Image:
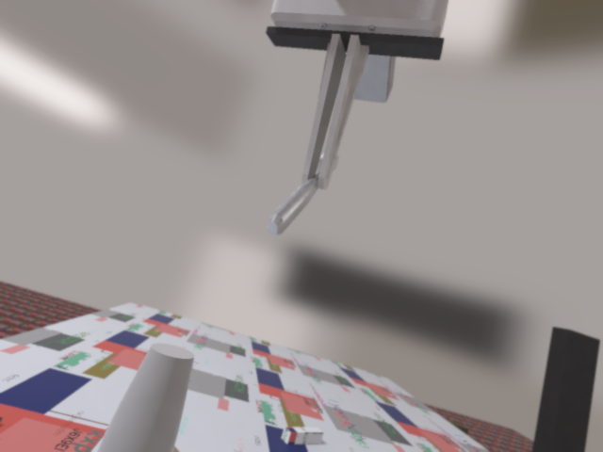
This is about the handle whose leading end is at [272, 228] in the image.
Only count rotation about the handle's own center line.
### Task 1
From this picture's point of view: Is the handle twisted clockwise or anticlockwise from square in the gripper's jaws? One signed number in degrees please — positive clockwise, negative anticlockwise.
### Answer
7
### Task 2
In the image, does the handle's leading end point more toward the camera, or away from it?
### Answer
Toward
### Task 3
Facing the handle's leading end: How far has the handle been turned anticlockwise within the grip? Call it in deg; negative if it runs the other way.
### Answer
-7
